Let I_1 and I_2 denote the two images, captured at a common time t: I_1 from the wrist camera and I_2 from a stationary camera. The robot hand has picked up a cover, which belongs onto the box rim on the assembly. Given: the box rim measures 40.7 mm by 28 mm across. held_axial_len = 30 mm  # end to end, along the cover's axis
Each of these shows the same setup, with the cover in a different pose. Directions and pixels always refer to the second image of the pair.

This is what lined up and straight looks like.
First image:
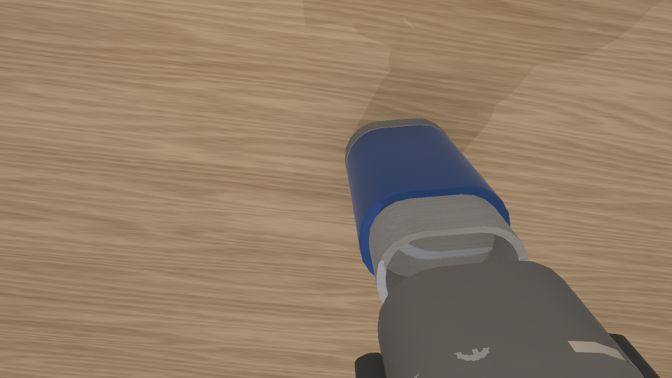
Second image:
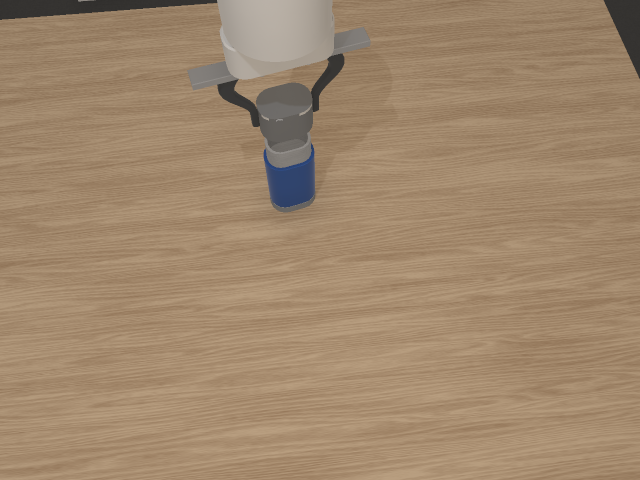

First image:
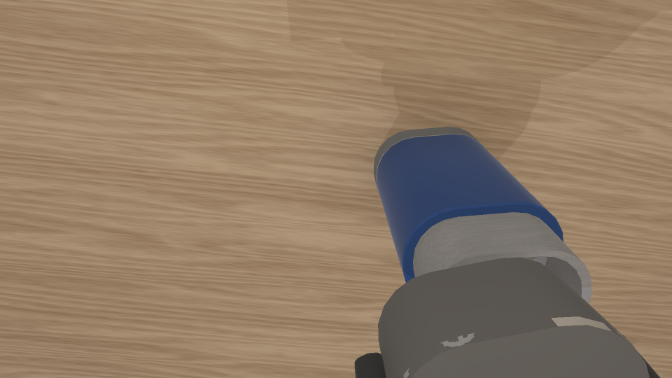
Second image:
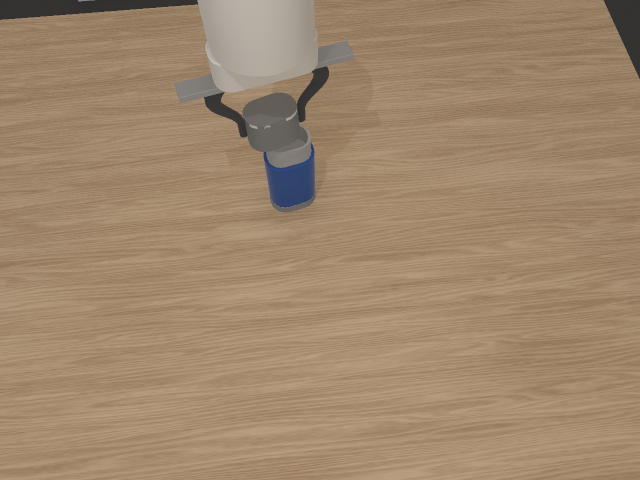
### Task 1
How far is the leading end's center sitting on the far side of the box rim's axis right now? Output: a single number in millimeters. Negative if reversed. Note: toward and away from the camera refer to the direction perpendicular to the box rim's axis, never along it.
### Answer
-2
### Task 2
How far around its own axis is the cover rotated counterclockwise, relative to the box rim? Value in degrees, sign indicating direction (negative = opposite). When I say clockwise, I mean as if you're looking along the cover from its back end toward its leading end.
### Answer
7
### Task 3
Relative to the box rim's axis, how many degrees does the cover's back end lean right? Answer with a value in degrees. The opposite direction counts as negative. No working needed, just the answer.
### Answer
-2
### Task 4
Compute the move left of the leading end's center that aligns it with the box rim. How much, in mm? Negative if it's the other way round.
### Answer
-11
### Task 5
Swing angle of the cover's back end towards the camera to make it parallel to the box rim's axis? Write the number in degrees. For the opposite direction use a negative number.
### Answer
8
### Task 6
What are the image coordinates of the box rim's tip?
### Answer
(287, 138)
